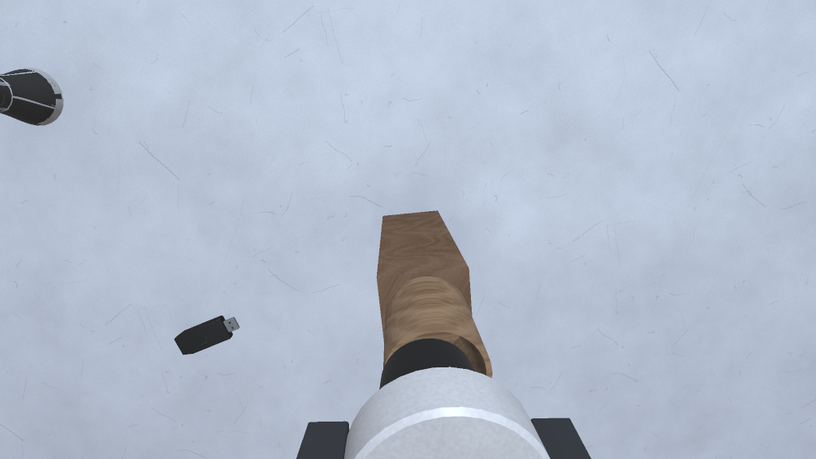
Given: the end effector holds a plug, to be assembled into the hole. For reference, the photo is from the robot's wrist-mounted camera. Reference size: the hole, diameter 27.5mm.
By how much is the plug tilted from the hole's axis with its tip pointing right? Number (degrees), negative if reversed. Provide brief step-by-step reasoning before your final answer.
Tip at (428, 382)
20 mm back along its center line: (436, 431)
If it were straight, that would be at (435, 432)
The difference has a component of 1.8 px right
At about 4.71 px/mm, that's 1.8 / 4.71 = 0.4 mm
Its back end leans asin(0.4 / 20) = 1° that way, so its tip points left
So: -1

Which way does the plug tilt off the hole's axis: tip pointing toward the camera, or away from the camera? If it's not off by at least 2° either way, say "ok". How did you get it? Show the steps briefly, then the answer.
If it were straight, the plug would be seen about 31° from end-on
It's seen about 31° from end-on
Its back end leans 31 - 31 = 0°
So: ok

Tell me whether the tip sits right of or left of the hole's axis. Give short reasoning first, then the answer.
Tip at (428, 382), hole at (437, 377)
Gap along the axis ≈ 10.9 mm
Pushed straight in, it lands at (425, 361)
Its miss has a component of 10.1 px left
Scale that way ≈ 3.59 px/mm
Offset = 10.1 / 3.59 = 2.8 mm
So: Left

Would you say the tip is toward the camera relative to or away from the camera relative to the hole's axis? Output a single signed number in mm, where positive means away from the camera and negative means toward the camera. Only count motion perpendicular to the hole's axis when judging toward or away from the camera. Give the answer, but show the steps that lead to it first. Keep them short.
Tip at (428, 382), hole at (437, 377)
Gap along the axis ≈ 10.9 mm
Pushed straight in, it lands at (425, 361)
Its miss has a component of 17.9 px toward the camera
Scale that way ≈ 3.25 px/mm
Offset = 17.9 / 3.25 = 5.5 mm
So: -5.5

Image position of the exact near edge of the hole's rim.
(430, 332)

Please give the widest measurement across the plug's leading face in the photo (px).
94 px

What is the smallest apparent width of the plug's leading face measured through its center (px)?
85 px

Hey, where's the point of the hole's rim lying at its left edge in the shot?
(389, 384)

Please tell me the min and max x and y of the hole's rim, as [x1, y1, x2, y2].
[388, 331, 486, 420]

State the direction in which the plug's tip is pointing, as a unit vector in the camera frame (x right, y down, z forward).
[-0.05, -0.22, 0.97]

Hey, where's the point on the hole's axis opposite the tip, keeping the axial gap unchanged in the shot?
(442, 399)
